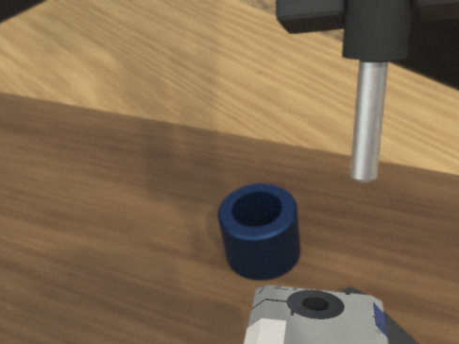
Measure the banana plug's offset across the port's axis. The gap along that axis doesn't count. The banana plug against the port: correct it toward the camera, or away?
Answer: away
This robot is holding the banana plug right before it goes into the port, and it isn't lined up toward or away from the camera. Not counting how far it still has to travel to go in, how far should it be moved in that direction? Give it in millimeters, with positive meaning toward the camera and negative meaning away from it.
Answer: -1.7 mm
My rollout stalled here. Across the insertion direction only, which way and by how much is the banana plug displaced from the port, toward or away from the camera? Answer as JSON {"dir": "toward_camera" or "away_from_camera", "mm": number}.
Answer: {"dir": "toward_camera", "mm": 1.7}
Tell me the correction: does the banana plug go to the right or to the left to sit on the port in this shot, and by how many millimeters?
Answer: To the left, 5.3 millimeters
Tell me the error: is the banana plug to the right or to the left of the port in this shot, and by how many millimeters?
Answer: To the right, 5.3 millimeters
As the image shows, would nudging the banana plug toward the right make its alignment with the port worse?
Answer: Yes
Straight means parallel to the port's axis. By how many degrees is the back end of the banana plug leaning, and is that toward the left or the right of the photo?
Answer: 2°, toward the left.
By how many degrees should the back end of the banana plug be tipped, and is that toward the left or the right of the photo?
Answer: 2°, toward the right.
